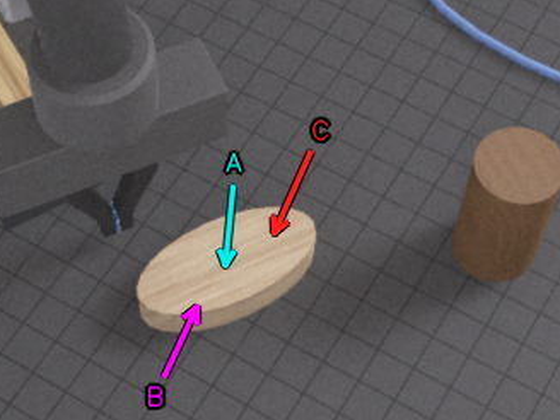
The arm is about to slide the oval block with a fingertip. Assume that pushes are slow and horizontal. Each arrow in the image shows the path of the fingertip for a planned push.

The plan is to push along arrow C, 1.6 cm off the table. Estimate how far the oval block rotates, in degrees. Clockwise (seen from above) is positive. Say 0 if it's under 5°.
8
